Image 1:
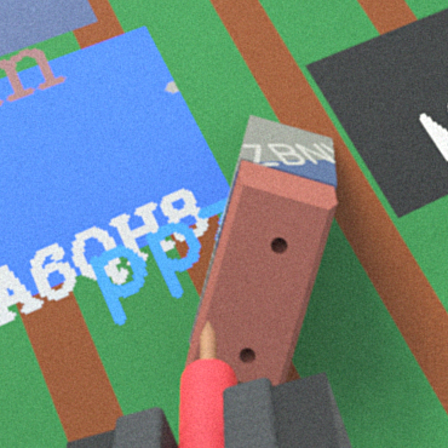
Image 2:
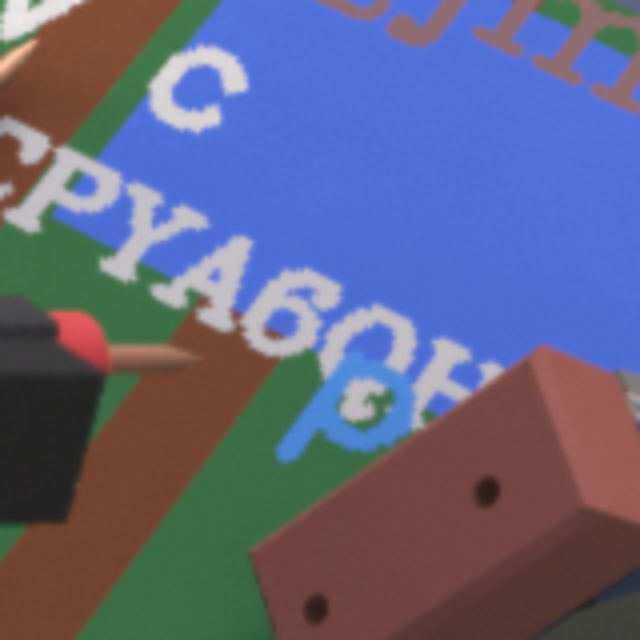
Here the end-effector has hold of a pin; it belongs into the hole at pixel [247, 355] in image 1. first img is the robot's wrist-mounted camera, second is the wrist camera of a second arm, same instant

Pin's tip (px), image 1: [208, 321]
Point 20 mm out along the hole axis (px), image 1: [243, 404]
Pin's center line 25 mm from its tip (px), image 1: [209, 432]
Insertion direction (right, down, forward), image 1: [0.10, -0.07, 0.99]
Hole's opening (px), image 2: [316, 609]
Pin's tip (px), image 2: [201, 361]
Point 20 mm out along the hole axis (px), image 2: [184, 572]
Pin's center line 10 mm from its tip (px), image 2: [118, 360]
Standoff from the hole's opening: 31.9 mm
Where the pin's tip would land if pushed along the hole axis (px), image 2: [412, 437]
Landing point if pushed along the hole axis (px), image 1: [221, 258]
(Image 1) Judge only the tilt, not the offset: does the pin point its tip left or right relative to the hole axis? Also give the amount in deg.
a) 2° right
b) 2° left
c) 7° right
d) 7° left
d
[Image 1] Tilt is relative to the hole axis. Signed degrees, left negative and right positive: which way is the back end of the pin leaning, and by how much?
+7°
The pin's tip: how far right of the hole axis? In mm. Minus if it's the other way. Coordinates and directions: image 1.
-7.9
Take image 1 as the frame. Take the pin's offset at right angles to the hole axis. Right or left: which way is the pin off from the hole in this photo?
It's off to the left.
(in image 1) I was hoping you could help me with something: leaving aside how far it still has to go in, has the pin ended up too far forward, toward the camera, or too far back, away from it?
forward
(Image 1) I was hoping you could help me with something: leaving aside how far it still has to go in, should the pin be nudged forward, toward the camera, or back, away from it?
back
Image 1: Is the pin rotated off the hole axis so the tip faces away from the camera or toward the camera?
Toward
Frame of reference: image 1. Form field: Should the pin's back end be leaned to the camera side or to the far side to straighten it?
The back end should be leaned 13° to the camera side.
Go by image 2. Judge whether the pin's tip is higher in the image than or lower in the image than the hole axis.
Higher
